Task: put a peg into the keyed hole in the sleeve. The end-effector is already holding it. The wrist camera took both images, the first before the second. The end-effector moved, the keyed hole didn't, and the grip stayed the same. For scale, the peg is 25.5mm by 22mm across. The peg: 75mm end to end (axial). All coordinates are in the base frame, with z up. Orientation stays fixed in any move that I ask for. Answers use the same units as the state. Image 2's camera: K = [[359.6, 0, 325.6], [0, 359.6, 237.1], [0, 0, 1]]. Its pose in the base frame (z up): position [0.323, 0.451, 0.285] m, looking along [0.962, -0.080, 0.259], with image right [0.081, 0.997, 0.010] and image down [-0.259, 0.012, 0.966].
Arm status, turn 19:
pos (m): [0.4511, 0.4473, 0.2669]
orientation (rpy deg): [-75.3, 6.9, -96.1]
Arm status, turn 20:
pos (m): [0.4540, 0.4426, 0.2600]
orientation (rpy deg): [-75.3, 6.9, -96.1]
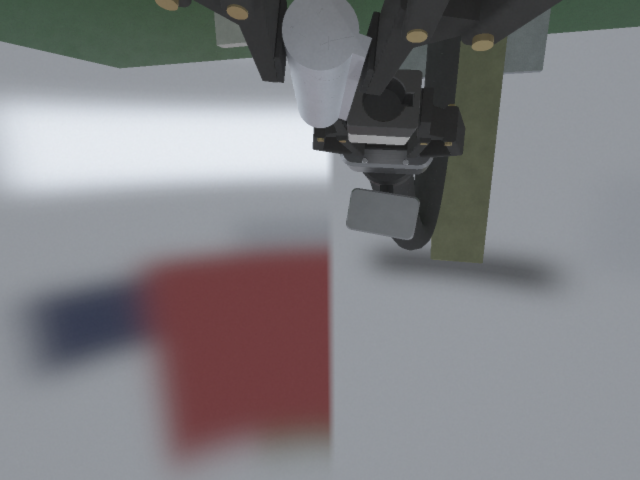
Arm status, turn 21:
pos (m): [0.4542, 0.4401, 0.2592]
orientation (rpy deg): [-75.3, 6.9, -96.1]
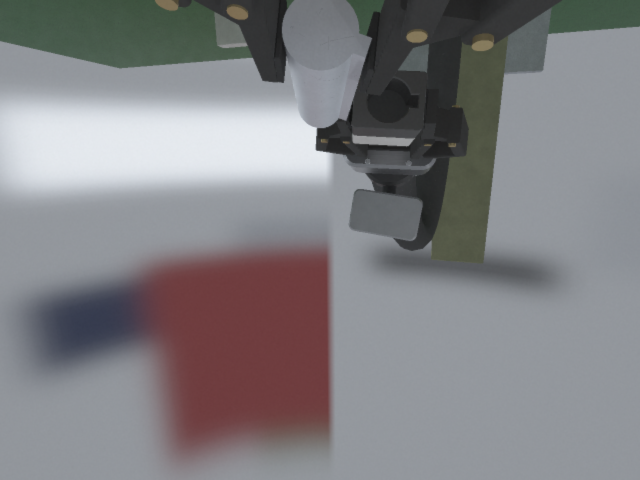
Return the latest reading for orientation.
[-75.3, 6.9, -96.1]

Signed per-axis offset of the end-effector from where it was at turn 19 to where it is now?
[0.0031, -0.0072, -0.0077]

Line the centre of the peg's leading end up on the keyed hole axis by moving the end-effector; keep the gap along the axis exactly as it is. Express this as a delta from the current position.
[0.0010, 0.0345, -0.0051]
